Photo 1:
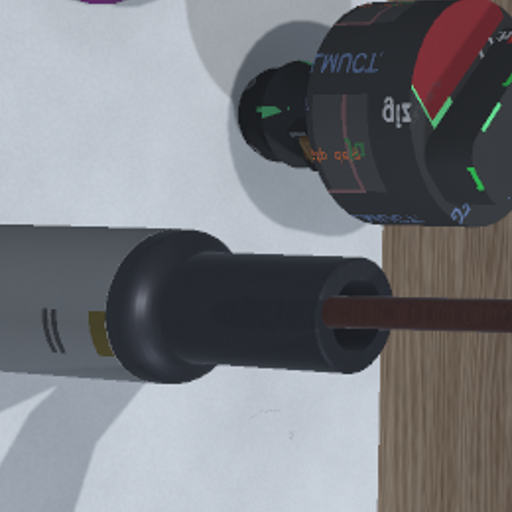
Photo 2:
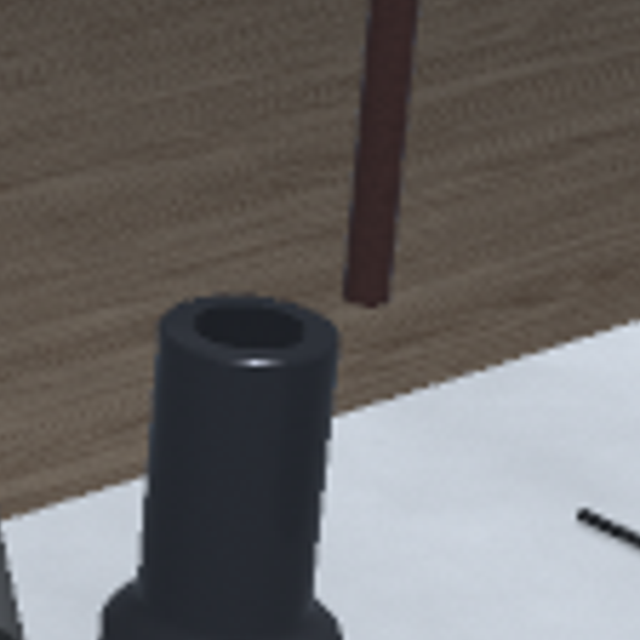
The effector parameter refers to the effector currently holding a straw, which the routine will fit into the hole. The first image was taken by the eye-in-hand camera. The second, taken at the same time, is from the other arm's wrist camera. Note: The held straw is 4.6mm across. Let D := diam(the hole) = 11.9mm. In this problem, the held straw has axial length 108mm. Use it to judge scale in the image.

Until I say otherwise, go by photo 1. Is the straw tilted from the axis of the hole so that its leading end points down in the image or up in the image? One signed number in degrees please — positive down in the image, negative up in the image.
1
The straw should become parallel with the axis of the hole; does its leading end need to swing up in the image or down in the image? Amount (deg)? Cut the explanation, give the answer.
up, 1°
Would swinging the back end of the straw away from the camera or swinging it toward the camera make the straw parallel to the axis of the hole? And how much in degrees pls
0°
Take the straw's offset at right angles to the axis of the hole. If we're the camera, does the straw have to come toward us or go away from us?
away from us
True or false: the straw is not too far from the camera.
True
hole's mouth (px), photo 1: (357, 315)
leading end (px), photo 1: (332, 311)
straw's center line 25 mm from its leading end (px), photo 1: (483, 315)
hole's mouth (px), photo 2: (249, 327)
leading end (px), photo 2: (365, 298)
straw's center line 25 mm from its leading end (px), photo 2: (389, 46)
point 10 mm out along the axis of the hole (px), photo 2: (258, 235)
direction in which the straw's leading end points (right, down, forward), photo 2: [0.00, 0.91, 0.42]
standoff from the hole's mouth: 9.9 mm
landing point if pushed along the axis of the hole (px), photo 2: (355, 392)
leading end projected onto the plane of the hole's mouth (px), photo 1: (277, 308)
